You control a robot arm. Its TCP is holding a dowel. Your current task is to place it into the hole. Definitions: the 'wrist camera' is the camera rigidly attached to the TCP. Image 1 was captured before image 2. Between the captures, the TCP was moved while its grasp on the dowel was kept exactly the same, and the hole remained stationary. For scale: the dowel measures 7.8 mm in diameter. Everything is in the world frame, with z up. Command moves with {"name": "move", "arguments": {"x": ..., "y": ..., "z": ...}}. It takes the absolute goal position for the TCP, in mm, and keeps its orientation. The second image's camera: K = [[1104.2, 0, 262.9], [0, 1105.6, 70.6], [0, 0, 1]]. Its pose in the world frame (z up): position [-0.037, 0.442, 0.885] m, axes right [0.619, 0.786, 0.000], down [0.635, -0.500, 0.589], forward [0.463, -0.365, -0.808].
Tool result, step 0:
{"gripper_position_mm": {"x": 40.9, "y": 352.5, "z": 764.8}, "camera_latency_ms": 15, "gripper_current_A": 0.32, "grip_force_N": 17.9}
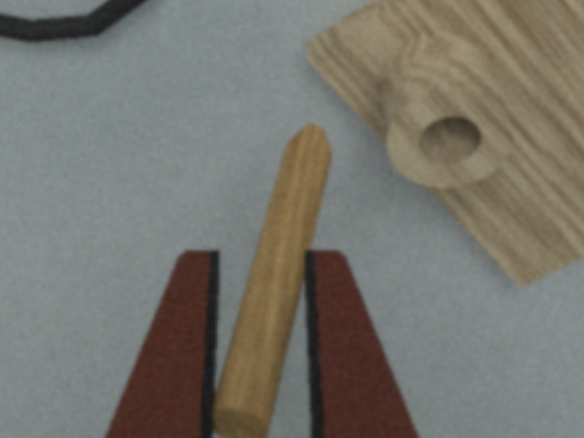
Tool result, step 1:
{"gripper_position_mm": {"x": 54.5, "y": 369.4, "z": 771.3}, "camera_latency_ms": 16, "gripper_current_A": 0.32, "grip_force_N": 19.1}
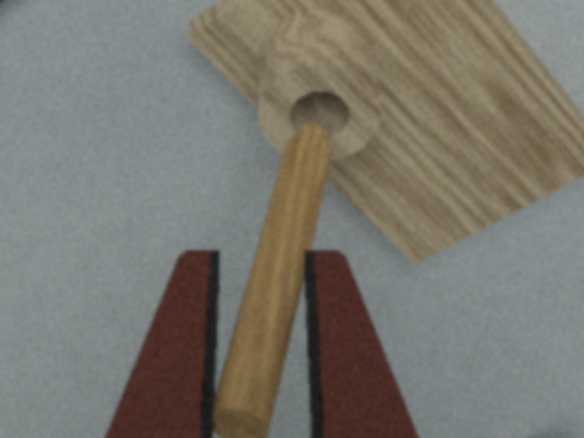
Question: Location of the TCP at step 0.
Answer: {"x": 40.9, "y": 352.5, "z": 764.8}

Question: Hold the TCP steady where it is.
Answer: {"name": "move", "arguments": {"x": 54.5, "y": 369.4, "z": 771.3}}

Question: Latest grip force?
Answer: 19.1 N

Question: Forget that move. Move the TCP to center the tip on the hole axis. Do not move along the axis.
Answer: {"name": "move", "arguments": {"x": 58.4, "y": 368.3, "z": 771.3}}
